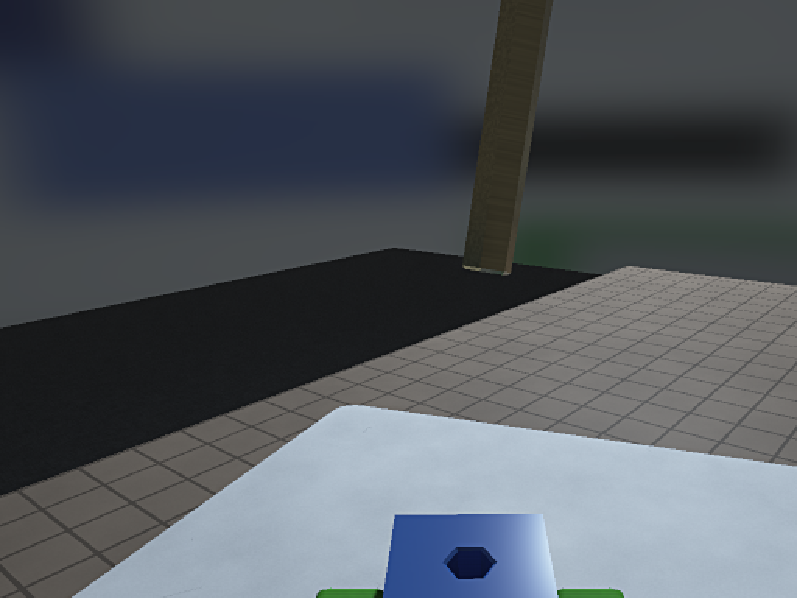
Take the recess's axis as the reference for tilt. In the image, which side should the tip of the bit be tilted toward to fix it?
Right
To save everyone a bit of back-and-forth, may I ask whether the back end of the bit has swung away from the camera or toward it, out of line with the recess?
Away
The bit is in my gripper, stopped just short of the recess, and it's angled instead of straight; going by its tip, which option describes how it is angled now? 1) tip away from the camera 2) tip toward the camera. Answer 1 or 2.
2
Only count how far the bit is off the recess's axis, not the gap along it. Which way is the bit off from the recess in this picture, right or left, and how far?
Right, 2 mm
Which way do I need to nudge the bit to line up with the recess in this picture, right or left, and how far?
Left, 2 mm
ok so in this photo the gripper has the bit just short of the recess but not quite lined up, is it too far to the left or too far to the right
too far to the right
